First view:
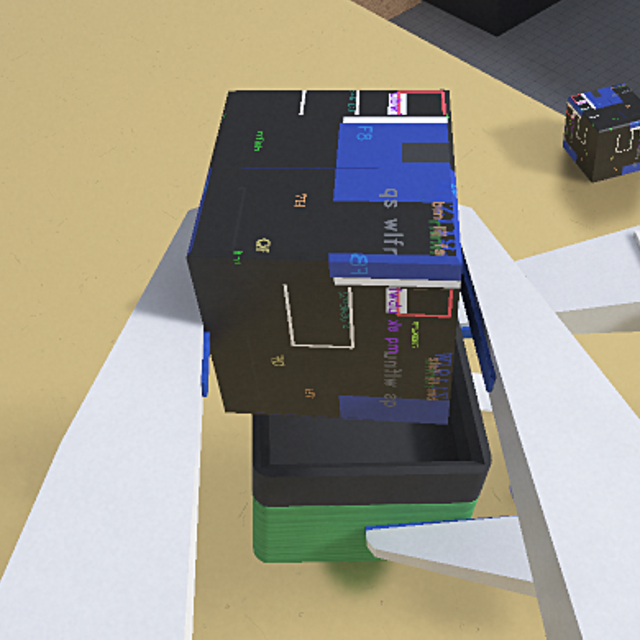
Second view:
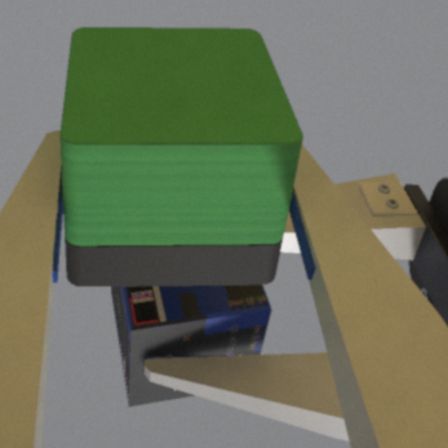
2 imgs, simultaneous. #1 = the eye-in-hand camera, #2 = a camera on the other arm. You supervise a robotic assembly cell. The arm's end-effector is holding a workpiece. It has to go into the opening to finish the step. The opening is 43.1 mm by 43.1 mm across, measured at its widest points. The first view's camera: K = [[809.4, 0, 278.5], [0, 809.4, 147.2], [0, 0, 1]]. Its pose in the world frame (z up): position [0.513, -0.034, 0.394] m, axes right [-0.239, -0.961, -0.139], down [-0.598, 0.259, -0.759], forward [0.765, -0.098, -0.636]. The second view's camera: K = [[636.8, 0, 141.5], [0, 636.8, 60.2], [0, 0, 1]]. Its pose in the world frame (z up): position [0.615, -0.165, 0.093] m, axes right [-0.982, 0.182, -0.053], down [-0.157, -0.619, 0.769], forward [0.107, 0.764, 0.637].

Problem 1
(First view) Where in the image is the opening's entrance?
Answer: [361, 369]
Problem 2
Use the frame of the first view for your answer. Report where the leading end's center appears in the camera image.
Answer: [340, 328]
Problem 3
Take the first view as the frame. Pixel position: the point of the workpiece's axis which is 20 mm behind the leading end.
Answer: [336, 264]
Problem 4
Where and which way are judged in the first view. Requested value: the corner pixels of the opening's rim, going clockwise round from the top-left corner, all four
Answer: [266, 297], [437, 295], [473, 456], [270, 459]
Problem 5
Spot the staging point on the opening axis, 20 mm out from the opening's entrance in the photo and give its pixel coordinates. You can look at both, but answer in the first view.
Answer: [369, 316]
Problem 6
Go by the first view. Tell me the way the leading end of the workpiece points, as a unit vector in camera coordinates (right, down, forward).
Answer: [0.09, 0.75, 0.66]
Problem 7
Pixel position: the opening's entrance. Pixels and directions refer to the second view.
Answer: [165, 209]
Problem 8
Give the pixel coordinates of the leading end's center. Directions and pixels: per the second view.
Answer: [186, 257]
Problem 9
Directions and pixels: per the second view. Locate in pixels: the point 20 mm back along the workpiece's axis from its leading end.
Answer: [182, 295]
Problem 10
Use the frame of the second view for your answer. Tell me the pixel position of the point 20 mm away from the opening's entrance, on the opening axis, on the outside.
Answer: [162, 261]
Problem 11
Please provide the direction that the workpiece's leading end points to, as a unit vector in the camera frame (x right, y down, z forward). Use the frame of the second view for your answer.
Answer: [0.02, -0.80, -0.60]
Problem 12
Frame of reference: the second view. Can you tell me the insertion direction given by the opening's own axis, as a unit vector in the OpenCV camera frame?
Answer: [0.03, -0.86, -0.51]
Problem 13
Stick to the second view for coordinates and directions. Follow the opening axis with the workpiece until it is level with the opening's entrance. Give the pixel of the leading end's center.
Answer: [192, 190]
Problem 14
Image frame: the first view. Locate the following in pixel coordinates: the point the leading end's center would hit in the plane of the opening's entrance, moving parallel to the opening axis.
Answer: [332, 401]
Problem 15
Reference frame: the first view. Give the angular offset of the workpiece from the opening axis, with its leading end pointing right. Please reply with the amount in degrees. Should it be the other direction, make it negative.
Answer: +6
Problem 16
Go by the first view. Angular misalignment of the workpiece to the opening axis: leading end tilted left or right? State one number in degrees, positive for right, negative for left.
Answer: +6
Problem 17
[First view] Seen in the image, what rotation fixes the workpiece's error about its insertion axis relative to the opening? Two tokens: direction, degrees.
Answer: anticlockwise 8
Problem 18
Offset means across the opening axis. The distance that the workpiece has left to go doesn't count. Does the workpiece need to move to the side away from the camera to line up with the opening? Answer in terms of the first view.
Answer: Yes
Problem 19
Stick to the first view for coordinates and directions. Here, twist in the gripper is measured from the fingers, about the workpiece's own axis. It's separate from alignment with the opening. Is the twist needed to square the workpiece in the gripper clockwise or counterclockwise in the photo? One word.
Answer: counterclockwise
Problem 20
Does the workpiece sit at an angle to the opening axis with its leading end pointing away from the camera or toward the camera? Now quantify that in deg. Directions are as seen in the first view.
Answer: 2° away
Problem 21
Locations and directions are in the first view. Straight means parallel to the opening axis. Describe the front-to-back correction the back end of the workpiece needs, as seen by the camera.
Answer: Leaning away from the camera
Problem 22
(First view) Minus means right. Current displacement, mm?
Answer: 5.6 mm
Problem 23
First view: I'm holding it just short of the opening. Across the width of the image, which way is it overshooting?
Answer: To the left.
